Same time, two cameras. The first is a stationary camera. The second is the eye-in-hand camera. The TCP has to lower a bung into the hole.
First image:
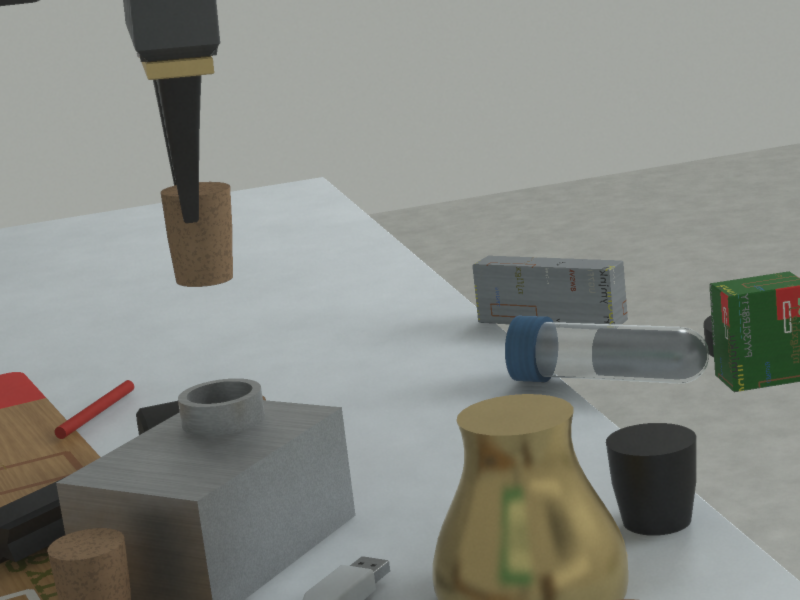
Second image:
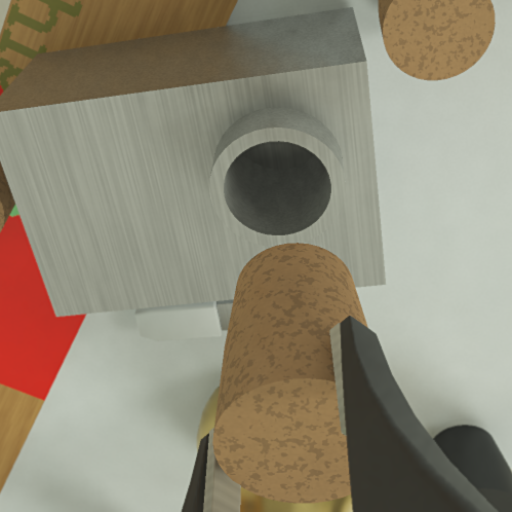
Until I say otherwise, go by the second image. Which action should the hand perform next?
Move the bung 4 mm left and 3 mm away from the camera. Then slide it straight in.
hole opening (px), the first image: (219, 392)
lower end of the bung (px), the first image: (204, 279)
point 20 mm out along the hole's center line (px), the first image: (212, 343)
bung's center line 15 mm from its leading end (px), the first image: (200, 241)
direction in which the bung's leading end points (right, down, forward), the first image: [0.07, 0.96, 0.27]
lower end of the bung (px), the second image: (294, 291)
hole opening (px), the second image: (277, 190)
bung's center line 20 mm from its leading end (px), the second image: (299, 368)
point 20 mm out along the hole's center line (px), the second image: (275, 234)
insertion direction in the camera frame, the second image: [0.06, -0.50, 0.86]
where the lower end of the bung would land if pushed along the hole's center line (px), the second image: (294, 178)
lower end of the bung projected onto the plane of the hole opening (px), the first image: (220, 388)
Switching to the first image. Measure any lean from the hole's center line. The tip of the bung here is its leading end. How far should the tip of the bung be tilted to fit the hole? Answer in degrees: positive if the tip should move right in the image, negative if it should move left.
+3°
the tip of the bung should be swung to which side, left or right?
right
